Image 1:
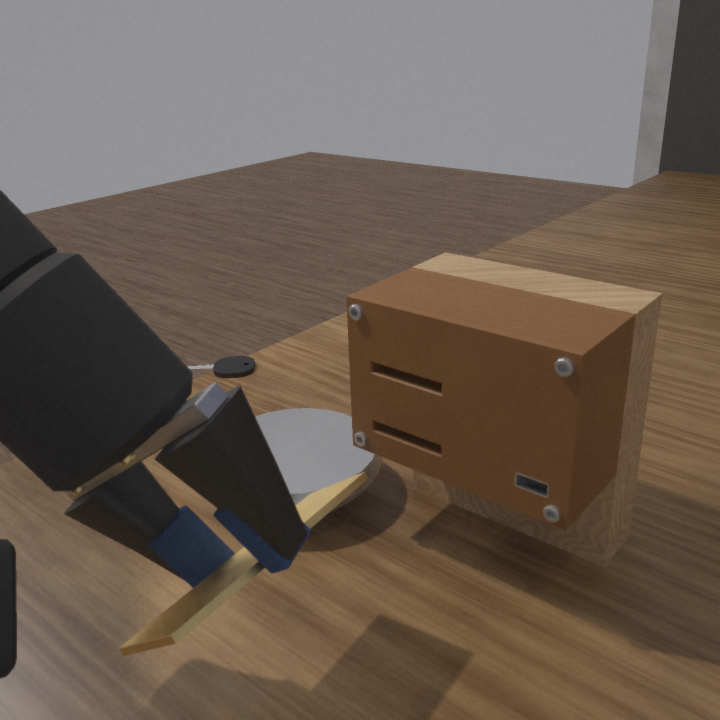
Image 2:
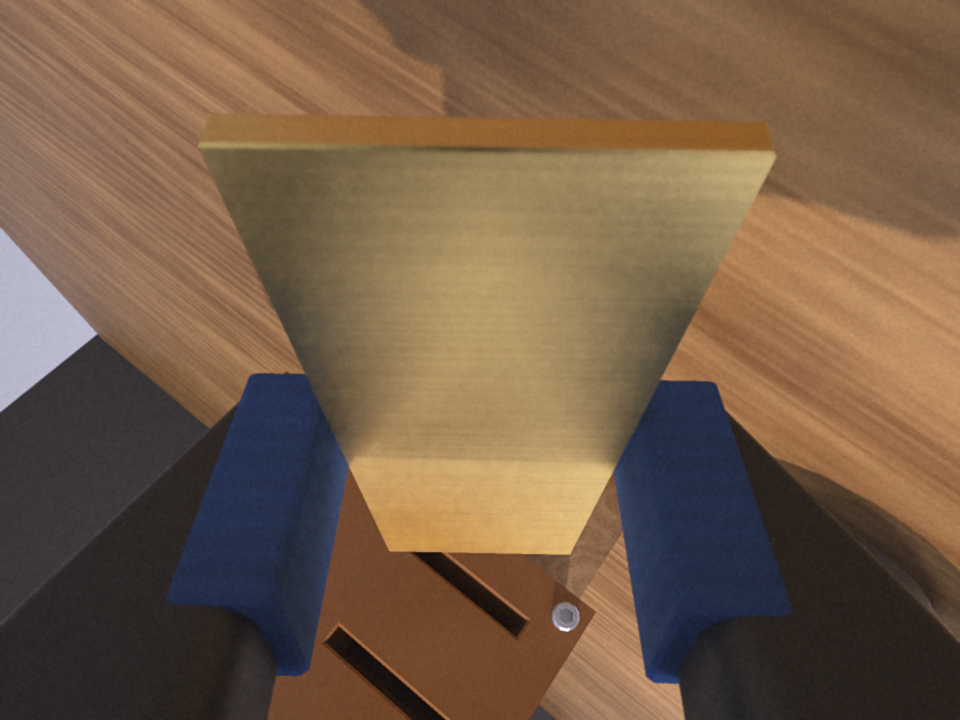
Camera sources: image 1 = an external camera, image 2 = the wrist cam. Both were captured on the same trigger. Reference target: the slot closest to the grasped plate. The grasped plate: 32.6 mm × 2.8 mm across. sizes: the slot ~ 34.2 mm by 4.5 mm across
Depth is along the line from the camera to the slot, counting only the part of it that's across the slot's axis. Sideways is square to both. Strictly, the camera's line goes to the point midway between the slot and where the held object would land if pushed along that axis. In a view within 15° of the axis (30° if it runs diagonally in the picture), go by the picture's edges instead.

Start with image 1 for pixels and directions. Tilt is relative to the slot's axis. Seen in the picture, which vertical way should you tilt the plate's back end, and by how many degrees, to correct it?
Up, 4°
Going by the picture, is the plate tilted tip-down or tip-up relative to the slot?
tip-up
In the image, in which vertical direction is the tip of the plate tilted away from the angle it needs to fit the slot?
Up
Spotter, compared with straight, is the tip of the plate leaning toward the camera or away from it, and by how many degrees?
Away from the camera, 4°
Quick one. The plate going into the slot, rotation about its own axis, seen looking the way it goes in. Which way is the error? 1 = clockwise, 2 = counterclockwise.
2
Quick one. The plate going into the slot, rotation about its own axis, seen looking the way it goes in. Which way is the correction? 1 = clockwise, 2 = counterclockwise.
1
